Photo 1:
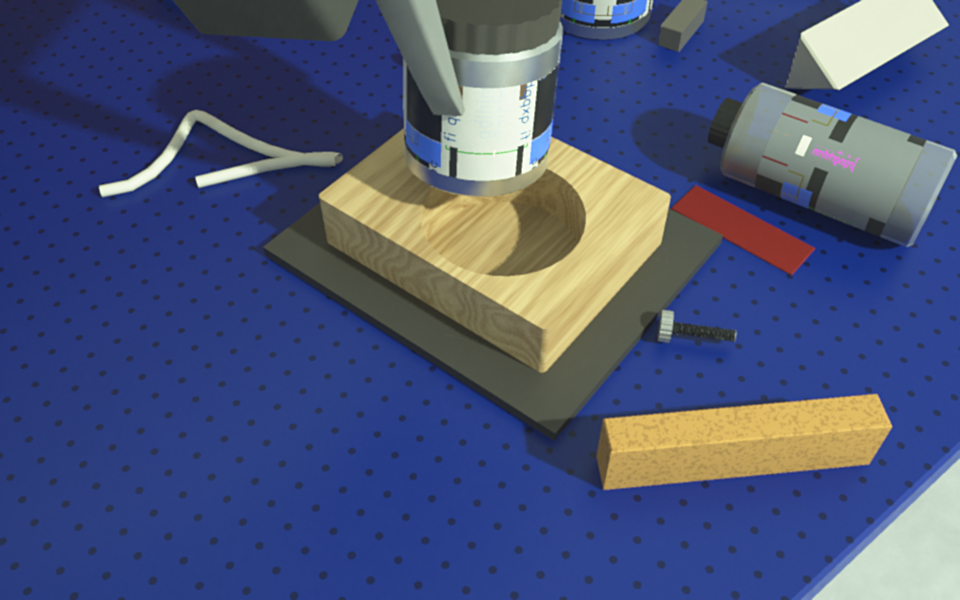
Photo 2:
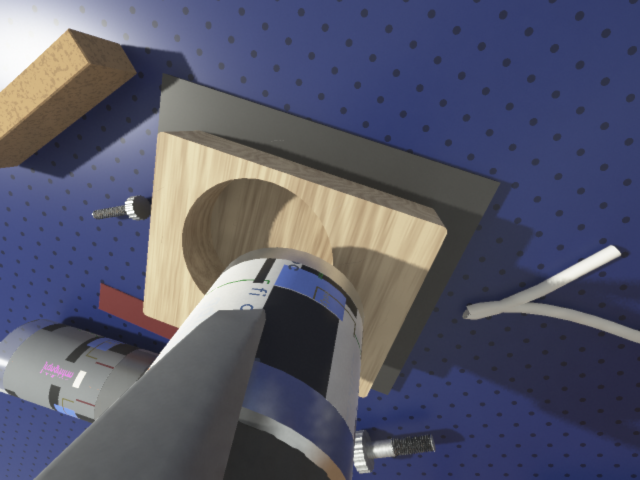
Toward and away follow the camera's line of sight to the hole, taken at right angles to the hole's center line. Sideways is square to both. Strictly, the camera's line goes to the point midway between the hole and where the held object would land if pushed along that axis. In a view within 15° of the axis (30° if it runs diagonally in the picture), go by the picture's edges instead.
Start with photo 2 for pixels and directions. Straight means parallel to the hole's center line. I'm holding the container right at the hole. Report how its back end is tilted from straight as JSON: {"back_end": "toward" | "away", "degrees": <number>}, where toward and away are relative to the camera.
{"back_end": "away", "degrees": 7}

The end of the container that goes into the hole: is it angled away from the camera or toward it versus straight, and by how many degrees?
Toward the camera, 7°

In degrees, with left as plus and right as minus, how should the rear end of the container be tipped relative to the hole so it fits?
+5°

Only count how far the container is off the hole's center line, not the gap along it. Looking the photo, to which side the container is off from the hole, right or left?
Right

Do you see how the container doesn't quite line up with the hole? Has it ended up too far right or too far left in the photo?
It's ended up too far right.

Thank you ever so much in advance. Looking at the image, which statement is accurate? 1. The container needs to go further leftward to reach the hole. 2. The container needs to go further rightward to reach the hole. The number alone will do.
1

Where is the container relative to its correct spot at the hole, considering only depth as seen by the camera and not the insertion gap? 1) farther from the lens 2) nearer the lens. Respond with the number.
1
